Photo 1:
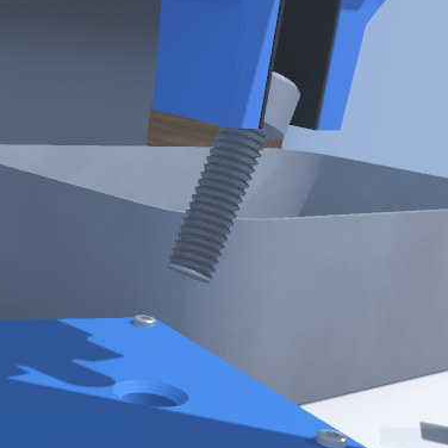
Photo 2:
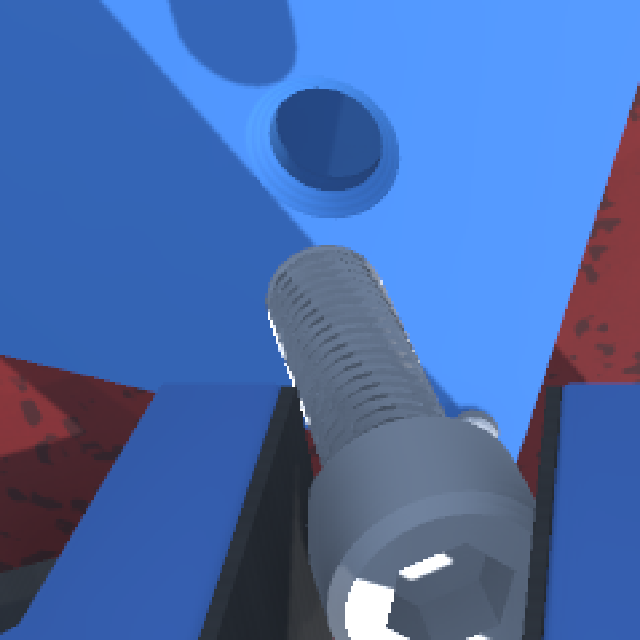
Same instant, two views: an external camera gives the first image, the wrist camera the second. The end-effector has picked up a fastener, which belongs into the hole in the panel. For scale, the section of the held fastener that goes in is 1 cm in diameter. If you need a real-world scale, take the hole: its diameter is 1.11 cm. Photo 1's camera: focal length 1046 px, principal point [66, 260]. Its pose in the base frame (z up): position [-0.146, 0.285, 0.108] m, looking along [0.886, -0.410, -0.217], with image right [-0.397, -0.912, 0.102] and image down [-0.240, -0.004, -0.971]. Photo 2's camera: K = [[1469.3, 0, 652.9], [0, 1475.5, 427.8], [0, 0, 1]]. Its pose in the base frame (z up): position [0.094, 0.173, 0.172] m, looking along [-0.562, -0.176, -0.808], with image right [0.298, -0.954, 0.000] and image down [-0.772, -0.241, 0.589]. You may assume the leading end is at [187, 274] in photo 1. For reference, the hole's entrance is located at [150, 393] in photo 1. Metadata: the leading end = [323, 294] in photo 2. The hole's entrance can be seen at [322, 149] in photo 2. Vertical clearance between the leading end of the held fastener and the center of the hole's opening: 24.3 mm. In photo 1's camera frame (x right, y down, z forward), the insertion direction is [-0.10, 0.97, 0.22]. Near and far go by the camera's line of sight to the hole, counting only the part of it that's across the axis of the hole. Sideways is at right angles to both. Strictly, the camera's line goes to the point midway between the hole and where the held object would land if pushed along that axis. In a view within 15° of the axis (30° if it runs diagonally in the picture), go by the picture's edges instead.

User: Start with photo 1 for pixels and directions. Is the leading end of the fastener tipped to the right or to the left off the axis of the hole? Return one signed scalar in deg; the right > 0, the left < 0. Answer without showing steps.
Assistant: -14

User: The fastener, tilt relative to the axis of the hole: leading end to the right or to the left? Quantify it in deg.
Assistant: 14 degrees left

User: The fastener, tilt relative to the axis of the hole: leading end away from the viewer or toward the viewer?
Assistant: toward

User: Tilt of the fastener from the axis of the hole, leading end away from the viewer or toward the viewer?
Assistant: toward

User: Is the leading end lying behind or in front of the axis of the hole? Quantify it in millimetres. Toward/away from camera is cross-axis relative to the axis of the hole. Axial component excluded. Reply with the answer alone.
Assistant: 2 mm behind
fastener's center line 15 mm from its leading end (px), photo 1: [215, 203]
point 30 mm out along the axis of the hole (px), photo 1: [169, 245]
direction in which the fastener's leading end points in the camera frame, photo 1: [-0.37, 0.93, -0.04]
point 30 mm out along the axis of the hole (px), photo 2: [255, 310]
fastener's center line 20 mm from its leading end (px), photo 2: [376, 420]
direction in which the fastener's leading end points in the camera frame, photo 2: [-0.37, -0.54, 0.76]
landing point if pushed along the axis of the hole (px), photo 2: [367, 167]
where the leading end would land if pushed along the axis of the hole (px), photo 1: [172, 392]
